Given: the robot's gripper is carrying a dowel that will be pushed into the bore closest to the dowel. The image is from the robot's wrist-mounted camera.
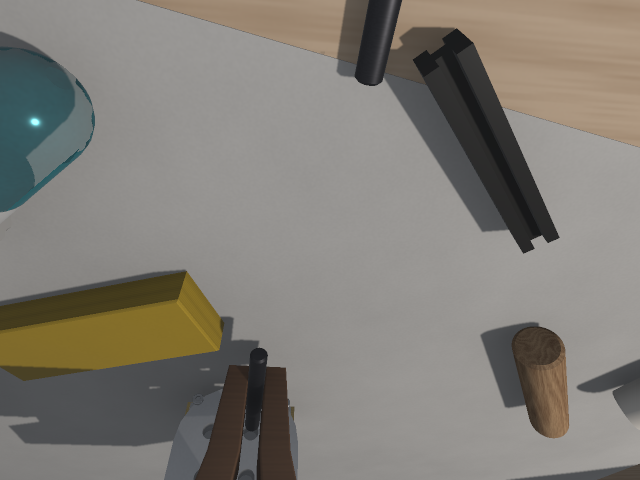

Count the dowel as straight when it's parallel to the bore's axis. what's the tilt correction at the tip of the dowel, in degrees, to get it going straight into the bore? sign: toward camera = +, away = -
-4°

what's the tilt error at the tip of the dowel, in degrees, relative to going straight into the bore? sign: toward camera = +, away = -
+4°

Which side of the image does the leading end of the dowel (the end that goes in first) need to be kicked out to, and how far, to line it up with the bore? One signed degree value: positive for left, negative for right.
2°

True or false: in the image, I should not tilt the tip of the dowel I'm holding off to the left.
False
